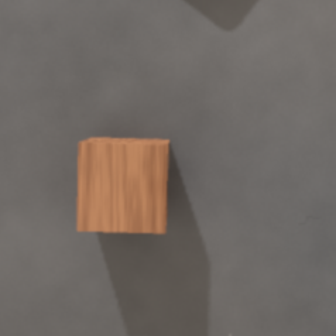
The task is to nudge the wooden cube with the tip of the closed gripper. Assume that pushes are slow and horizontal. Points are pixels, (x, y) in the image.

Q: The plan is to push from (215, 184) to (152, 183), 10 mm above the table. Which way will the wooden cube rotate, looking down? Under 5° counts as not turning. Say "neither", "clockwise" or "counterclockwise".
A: neither
